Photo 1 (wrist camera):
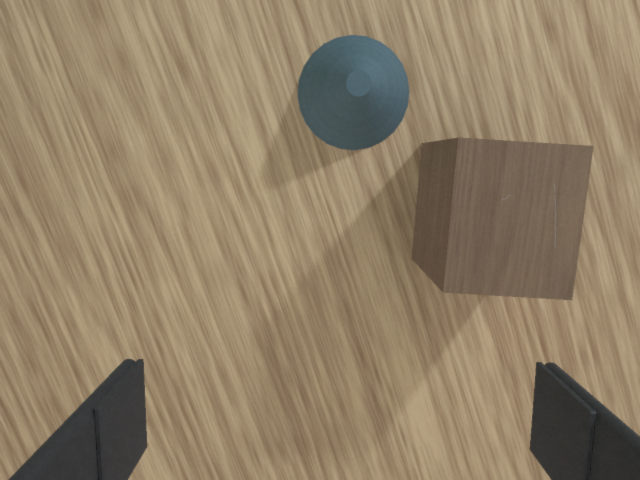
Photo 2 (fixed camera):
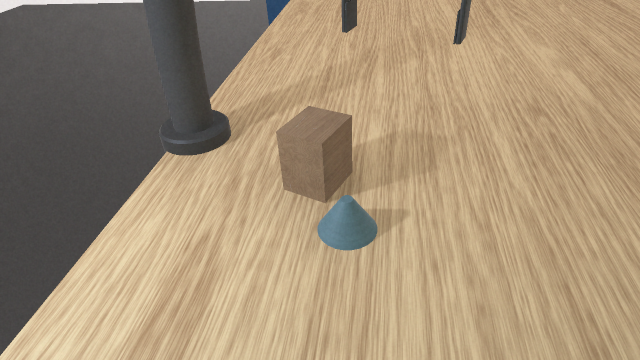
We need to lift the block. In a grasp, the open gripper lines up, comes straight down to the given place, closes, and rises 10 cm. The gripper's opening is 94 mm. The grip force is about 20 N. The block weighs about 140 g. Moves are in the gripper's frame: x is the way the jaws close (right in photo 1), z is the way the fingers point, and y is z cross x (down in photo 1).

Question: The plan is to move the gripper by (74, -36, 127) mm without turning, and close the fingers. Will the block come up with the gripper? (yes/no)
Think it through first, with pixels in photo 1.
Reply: Open fingertips: (388, 208) and (586, 210)
Their height above the table: 30 mm
Way in: clear.
The fingers overlap it by 42 mm from their tips.
Width at the pads: 52 mm
Once gripped, the pads press on it head-on.
Weight: about 140 g
Center of mass: (487, 211), 1 mm horizontally from the middle of where it's gripped
The pads can hold that.
Answer: yes
